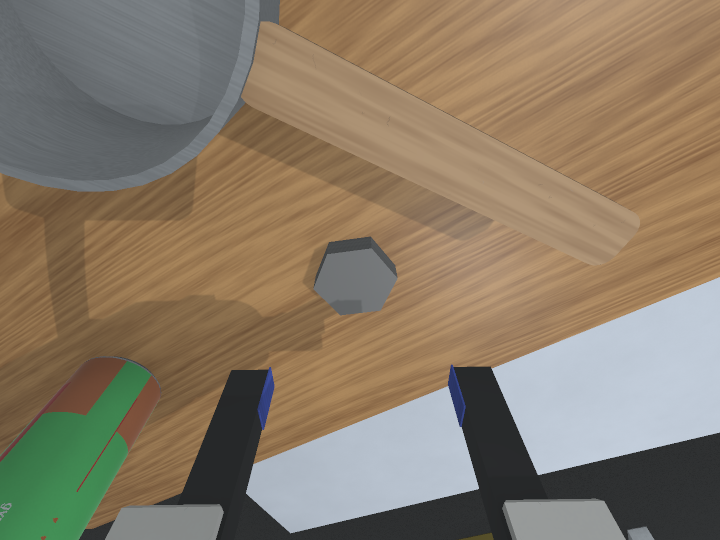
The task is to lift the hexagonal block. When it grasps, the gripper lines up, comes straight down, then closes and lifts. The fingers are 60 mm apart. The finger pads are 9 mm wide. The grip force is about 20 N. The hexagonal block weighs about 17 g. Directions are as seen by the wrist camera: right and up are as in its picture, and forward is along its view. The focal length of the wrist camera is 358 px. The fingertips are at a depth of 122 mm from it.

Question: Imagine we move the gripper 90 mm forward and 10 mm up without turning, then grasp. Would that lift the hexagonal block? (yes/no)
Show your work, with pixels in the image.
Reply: Open fingertips: (309, 314) and (410, 313)
Their height above the table: 4 mm
Way in: clear.
Between the pads: nothing. They close 2 mm to the side of it.
Answer: no
